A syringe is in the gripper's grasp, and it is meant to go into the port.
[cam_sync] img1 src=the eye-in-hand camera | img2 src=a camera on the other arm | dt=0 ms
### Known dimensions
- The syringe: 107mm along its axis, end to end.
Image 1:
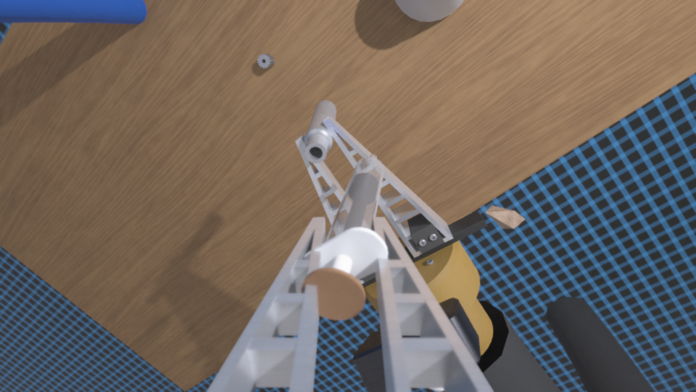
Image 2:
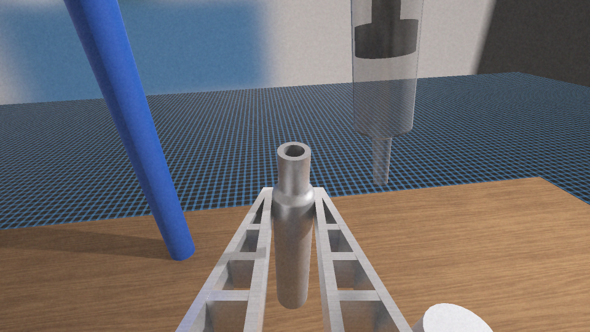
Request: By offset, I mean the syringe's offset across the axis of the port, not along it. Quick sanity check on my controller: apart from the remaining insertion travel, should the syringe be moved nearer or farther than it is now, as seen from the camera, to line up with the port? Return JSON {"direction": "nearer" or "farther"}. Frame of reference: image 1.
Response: {"direction": "nearer"}
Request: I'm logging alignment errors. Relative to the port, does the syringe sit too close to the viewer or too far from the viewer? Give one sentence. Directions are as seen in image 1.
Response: It sits too far from the viewer.
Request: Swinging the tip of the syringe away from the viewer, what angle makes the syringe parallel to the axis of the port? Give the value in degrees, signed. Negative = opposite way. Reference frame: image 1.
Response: 0
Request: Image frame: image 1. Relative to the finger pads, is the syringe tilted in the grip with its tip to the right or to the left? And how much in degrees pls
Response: 10° right
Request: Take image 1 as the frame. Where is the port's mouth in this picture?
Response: x=315, y=153
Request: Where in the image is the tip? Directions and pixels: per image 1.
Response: x=373, y=157
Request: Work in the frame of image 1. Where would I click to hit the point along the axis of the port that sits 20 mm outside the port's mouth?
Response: x=312, y=167
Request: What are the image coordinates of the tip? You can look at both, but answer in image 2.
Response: x=380, y=181
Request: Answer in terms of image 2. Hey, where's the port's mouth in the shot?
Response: x=294, y=150
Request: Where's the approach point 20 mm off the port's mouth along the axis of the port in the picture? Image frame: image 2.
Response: x=294, y=98
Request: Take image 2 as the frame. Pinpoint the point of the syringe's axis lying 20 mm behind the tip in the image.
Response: x=382, y=119
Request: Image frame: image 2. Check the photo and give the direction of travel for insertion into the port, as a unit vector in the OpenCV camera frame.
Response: [-0.01, 0.80, 0.60]
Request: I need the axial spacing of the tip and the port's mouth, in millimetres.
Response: 2.3
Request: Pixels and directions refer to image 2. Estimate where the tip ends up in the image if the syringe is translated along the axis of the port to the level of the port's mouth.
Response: x=378, y=187
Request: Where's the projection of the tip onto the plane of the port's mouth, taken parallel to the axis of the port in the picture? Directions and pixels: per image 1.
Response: x=373, y=156
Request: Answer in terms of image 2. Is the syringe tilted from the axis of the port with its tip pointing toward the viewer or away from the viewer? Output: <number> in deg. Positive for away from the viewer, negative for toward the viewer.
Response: -4
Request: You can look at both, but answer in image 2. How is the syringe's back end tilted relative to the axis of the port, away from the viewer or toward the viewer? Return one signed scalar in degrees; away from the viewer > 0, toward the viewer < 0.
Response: +4
